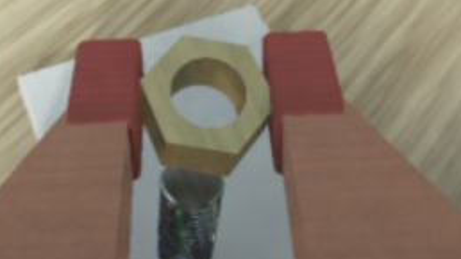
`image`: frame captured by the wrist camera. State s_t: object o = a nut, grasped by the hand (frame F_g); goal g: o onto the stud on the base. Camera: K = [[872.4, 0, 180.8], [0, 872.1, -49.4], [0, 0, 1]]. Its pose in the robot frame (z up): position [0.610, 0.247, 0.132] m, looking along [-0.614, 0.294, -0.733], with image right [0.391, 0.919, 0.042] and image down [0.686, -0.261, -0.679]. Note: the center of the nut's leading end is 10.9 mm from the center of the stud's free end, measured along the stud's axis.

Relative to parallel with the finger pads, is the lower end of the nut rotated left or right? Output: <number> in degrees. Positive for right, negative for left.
-8

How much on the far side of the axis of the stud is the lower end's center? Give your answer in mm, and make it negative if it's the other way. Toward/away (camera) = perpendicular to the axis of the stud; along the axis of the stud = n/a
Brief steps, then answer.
Lower end at [201, 118], stud at [192, 178]
Gap along the axis ≈ 10.9 mm
Pushed straight on, it lands at [195, 166]
Its miss has a component of 12.3 px farther from the camera
Scale that way ≈ 7.44 px/mm
Offset = 12.3 / 7.44 = 1.7 mm
Answer: 1.7

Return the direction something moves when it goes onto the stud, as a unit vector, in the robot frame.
[0.00, 0.00, -1.00]

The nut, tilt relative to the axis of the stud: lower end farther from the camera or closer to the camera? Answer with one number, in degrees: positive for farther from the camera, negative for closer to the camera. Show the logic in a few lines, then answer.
If it were straight, the nut would be seen about 32° from end-on
It's seen about 25° from end-on
Its top leans 32 - 25 = 7° closer to the camera, so its lower end points farther from the camera
Answer: 7

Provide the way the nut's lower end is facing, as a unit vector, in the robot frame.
[-0.14, 0.00, -0.99]

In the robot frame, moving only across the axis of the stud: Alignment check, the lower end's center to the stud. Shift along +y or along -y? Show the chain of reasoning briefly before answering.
Move right ≈ -0.3 mm, along [0.49, 0.87, 0.00]
Move farther from the camera ≈ -1.6 mm, along [-0.87, 0.49, 0.00]
y: -0.3 × 0.87 + -1.6 × 0.49 = -1.0 mm
Answer: -y

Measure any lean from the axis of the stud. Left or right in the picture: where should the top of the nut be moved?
Left

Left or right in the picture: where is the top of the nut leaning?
Right
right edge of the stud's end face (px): [223, 182]
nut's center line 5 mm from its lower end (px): [206, 99]
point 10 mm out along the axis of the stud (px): [196, 134]
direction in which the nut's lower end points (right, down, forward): [-0.10, 0.58, 0.81]
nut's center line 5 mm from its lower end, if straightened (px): [203, 93]
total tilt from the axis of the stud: 8 degrees
